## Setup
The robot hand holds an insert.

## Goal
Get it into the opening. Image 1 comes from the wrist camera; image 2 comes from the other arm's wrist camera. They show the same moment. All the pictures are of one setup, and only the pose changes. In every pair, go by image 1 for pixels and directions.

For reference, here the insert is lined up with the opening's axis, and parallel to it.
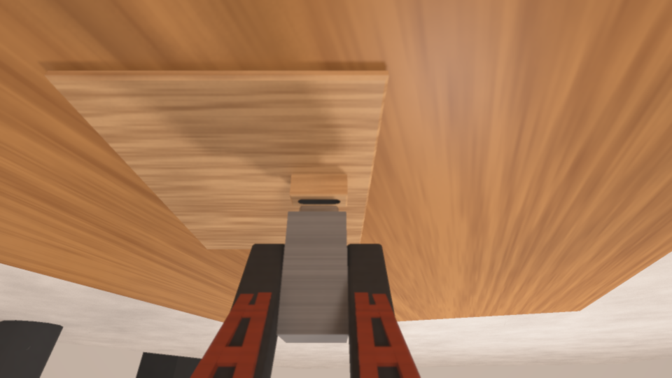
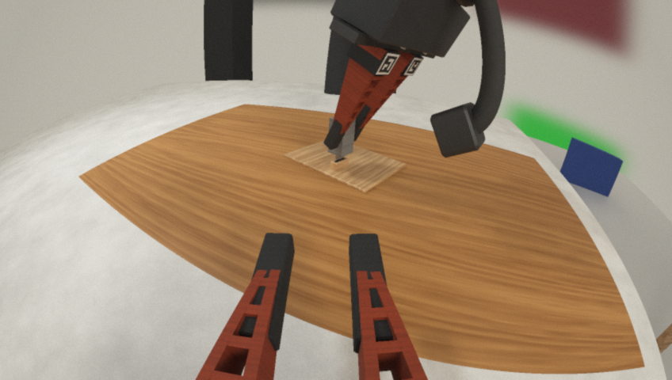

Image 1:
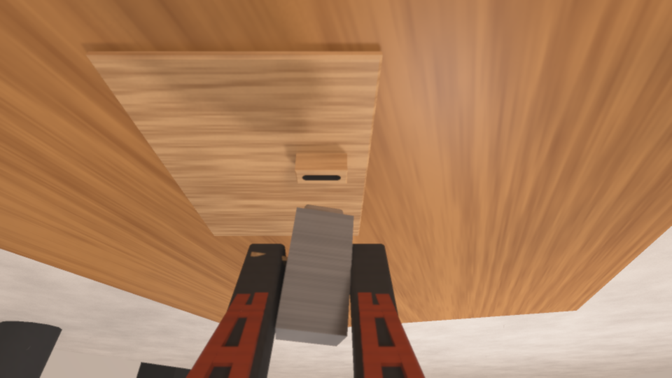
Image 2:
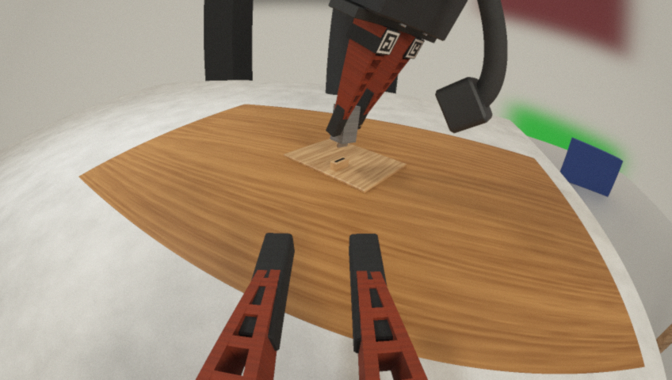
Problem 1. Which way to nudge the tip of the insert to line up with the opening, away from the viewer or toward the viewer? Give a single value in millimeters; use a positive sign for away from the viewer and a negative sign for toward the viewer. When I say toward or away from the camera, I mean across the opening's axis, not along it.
2.5
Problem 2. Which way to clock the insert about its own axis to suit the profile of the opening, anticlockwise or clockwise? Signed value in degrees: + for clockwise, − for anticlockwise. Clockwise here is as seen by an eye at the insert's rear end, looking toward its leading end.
-9
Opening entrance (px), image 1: [321, 177]
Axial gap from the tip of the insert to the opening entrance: 13.0 mm

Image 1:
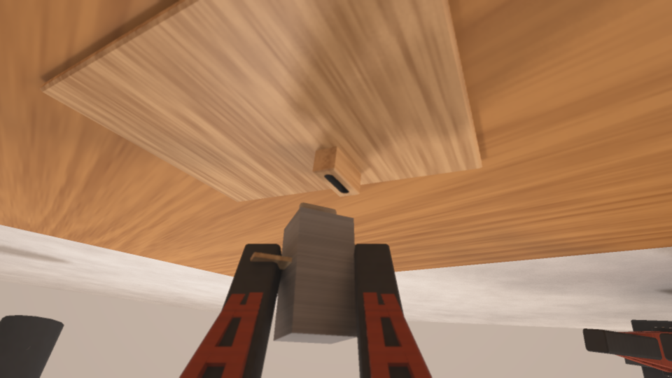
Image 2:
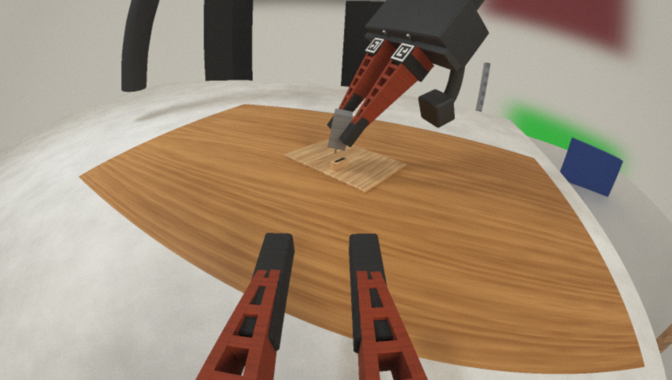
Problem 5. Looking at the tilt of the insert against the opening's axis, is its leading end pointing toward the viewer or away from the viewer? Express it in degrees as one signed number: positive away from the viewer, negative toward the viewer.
7
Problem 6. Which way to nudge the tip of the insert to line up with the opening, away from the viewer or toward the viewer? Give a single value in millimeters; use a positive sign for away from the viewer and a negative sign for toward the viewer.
-2.9
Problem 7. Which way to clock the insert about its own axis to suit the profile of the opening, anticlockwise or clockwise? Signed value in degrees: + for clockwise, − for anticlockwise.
38
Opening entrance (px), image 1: [337, 184]
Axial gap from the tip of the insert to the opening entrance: 6.7 mm

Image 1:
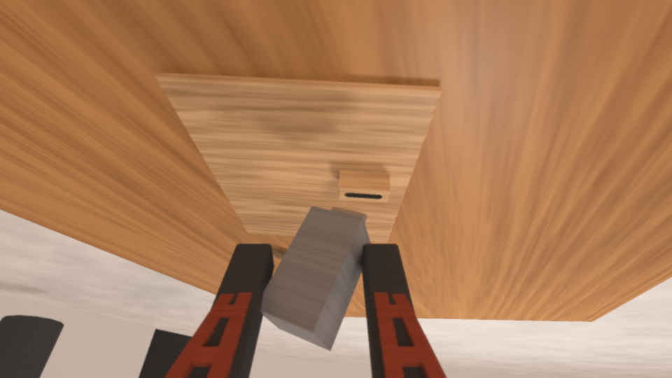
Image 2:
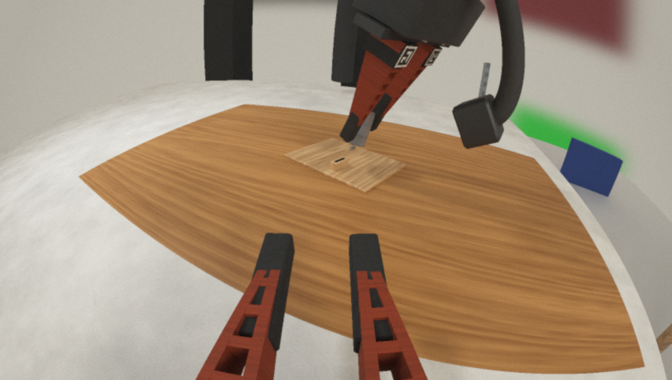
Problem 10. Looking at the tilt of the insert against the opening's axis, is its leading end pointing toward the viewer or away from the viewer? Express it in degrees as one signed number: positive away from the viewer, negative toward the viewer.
4
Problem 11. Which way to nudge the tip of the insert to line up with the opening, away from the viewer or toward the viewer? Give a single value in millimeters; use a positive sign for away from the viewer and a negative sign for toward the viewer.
8.7
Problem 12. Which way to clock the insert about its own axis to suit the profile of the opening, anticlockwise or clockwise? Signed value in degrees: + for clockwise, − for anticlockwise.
16
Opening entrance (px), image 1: [363, 195]
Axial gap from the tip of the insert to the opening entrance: 10.7 mm

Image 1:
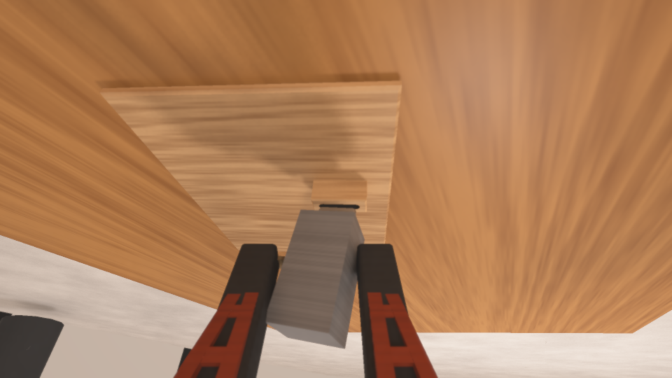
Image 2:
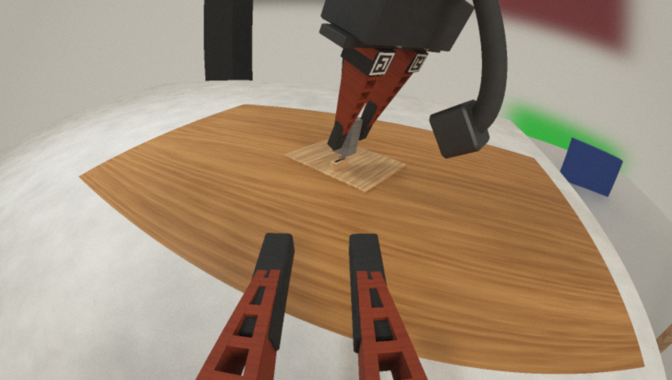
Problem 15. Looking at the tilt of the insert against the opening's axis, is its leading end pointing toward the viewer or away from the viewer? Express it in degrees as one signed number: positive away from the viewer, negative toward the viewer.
2
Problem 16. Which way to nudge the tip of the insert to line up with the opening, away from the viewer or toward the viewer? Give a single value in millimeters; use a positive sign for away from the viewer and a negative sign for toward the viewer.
2.9
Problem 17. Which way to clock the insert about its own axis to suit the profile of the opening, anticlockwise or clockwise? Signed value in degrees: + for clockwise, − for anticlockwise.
10
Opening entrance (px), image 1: [339, 206]
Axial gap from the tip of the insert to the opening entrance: 2.7 mm

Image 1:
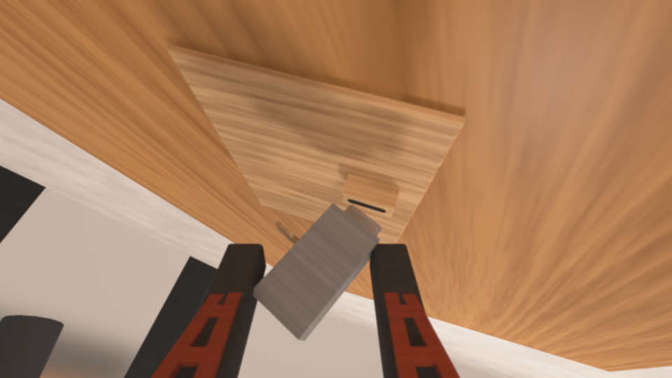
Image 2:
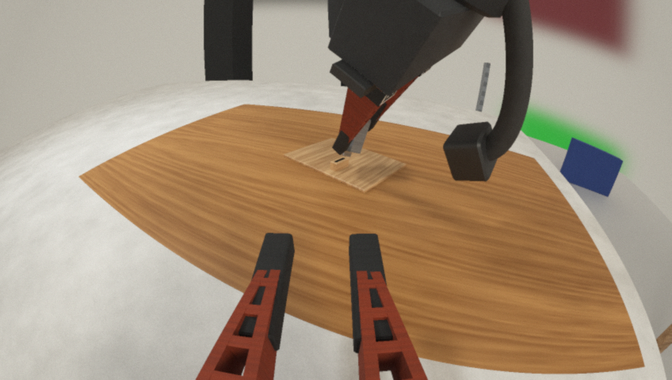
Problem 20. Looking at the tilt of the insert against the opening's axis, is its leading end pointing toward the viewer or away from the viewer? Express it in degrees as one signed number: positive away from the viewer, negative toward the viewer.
1
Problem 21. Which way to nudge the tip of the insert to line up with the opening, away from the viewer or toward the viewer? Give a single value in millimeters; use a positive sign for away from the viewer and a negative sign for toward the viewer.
7.4
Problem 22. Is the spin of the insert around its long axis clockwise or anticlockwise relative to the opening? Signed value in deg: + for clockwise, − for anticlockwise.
0
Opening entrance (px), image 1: [366, 205]
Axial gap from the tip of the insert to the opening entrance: 6.1 mm
